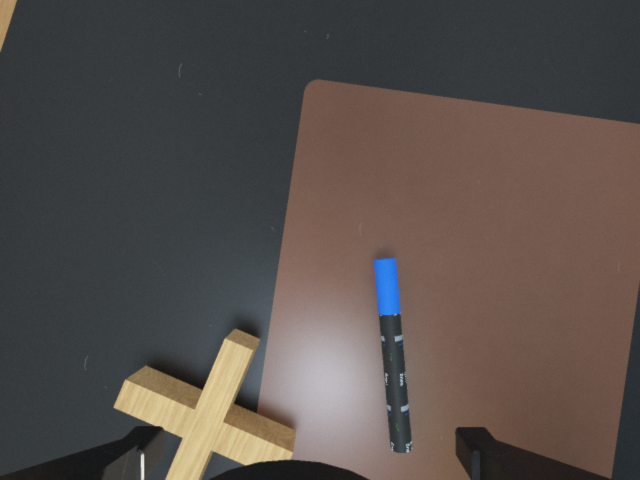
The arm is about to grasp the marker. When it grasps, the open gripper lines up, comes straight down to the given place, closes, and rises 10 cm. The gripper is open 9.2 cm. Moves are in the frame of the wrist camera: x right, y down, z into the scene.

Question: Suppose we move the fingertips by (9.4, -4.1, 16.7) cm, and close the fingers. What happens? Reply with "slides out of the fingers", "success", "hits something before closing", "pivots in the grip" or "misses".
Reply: hits something before closing

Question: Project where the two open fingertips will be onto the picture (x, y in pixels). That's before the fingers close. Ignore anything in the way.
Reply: (380, 271) and (506, 270)

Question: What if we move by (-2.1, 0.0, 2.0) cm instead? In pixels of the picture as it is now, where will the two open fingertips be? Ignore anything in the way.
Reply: (129, 413) and (379, 414)

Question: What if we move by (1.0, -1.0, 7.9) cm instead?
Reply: (244, 344) and (422, 344)

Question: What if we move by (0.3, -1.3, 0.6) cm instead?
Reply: (179, 392) and (457, 392)

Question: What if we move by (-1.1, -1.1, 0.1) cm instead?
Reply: (132, 404) and (419, 404)
